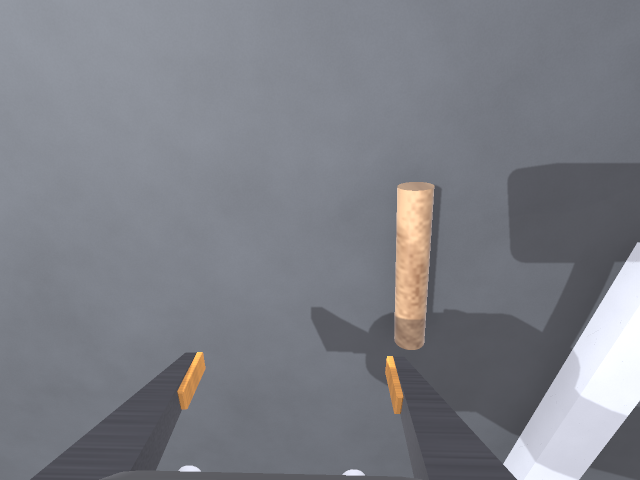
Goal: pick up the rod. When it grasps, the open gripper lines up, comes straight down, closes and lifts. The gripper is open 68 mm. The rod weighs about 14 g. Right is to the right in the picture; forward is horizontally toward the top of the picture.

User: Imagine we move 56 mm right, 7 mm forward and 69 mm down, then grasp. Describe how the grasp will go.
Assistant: It's held firmly, and lifts cleanly.
